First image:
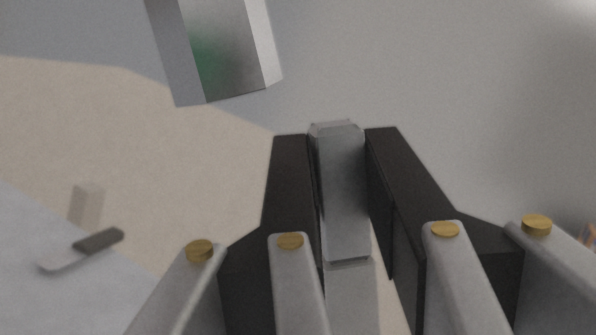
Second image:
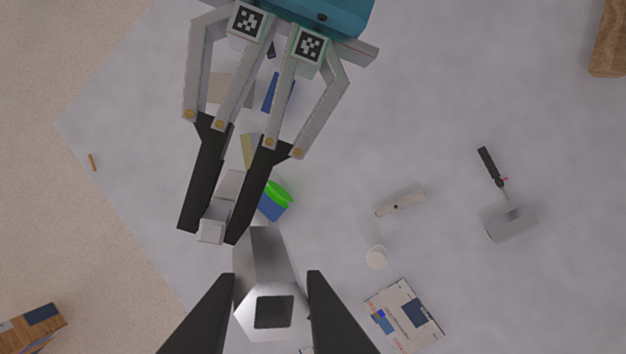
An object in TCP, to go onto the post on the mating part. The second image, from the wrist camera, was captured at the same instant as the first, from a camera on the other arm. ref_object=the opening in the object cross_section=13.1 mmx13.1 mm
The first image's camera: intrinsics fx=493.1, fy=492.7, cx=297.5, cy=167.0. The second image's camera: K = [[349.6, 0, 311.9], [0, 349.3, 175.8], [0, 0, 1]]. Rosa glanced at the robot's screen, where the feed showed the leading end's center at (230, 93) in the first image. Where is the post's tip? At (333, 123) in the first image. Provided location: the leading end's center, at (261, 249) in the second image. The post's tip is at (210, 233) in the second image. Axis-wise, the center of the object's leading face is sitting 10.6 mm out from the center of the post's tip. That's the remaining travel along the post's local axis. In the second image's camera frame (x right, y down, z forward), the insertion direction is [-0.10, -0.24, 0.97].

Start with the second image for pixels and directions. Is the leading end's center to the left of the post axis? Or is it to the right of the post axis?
Right

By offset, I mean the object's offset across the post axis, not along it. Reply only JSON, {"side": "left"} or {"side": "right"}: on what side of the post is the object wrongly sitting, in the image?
{"side": "right"}

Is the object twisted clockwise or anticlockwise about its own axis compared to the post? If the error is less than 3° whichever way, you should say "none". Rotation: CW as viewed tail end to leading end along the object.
Anticlockwise

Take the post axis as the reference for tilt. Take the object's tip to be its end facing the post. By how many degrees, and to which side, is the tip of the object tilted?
8° to the left

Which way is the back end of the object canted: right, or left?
It's canted right.
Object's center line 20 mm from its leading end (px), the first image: (208, 10)
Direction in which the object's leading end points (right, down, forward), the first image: [0.23, 0.94, 0.25]
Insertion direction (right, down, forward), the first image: [0.10, 0.96, 0.24]
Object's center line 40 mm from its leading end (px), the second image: (271, 299)
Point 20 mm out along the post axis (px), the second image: (202, 251)
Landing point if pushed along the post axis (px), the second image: (262, 239)
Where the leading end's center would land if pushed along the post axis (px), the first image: (236, 136)

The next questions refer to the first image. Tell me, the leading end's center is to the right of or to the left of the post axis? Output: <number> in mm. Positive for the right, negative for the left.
-25
